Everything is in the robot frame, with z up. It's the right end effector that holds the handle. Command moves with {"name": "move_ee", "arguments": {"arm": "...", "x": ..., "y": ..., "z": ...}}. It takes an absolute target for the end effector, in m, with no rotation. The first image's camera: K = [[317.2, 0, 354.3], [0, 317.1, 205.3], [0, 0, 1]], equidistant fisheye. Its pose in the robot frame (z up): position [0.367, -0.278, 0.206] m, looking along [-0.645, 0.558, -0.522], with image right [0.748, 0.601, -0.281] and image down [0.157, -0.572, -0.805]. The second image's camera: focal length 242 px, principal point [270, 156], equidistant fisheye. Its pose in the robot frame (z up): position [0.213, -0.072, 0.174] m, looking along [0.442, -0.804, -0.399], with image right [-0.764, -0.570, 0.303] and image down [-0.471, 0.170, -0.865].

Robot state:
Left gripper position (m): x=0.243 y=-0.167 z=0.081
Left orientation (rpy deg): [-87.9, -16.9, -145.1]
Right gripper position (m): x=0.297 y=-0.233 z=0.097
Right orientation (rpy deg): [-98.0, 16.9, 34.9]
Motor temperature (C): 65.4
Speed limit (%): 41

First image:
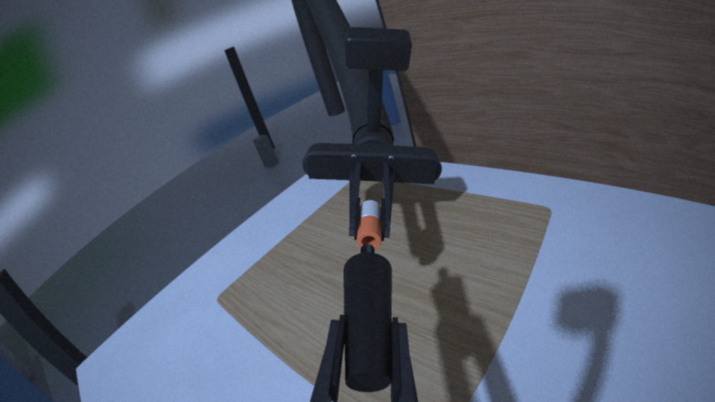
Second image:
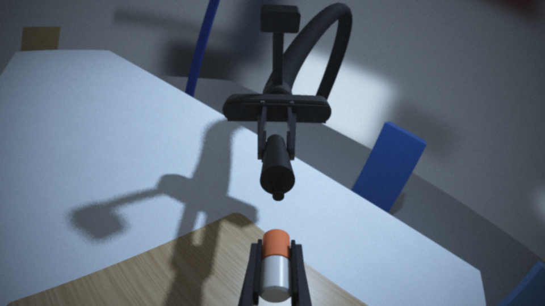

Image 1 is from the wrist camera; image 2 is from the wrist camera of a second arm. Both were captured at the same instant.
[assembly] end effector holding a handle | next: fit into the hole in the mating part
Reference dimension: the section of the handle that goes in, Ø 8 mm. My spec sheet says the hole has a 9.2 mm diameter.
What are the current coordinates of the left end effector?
x=0.243 y=-0.167 z=0.081
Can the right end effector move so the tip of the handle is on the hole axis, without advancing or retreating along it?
{"name": "move_ee", "arguments": {"arm": "right", "x": 0.295, "y": -0.235, "z": 0.084}}
